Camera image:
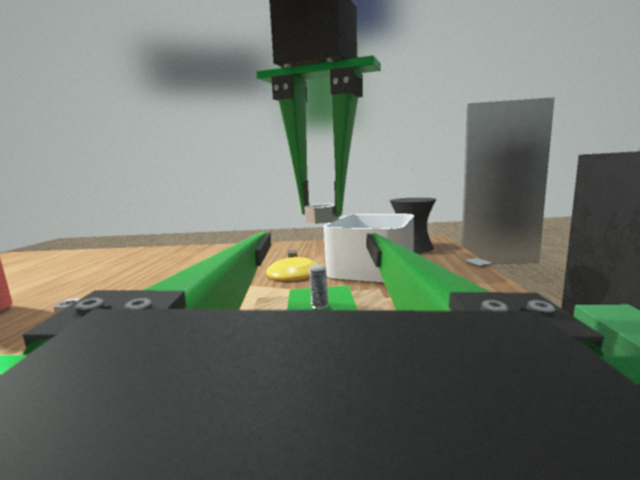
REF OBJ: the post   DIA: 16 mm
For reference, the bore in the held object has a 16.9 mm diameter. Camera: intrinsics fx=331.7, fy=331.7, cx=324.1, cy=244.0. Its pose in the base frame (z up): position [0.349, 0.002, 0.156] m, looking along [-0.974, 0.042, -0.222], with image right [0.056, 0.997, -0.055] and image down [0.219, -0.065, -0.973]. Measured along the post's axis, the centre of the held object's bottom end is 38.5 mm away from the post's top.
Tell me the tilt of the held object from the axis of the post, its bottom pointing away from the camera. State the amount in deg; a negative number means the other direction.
1

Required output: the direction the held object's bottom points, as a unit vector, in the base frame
[-0.01, 0.01, -1.00]

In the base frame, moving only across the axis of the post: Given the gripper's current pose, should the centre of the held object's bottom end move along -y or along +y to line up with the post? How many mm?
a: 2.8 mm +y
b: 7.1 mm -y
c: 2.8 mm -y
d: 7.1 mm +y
b

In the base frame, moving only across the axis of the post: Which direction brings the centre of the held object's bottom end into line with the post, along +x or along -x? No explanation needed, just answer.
+x

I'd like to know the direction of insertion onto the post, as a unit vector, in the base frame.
[0.00, 0.00, -1.00]

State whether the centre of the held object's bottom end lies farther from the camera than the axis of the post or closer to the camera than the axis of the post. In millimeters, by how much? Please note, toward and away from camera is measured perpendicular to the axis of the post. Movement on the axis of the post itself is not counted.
Hard to tell from this view: probably between 4.0 mm farther and 17.0 mm farther. I'd look again from closer, or from another side.

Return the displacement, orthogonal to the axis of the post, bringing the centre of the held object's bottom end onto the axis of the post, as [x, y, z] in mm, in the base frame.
[11.3, -7.1, 0.0]

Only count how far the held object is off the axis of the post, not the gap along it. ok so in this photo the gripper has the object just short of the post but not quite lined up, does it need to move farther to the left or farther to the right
farther to the left

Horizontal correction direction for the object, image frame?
left

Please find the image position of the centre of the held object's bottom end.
[322, 220]

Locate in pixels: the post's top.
[317, 267]

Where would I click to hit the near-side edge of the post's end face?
[317, 269]

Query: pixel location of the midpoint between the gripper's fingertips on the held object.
[321, 215]

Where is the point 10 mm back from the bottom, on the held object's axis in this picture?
[321, 209]

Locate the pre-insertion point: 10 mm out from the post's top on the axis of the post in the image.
[316, 256]

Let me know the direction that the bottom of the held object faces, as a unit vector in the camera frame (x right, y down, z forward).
[0.07, 0.97, 0.23]

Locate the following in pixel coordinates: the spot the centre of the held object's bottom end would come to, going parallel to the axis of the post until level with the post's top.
[325, 263]
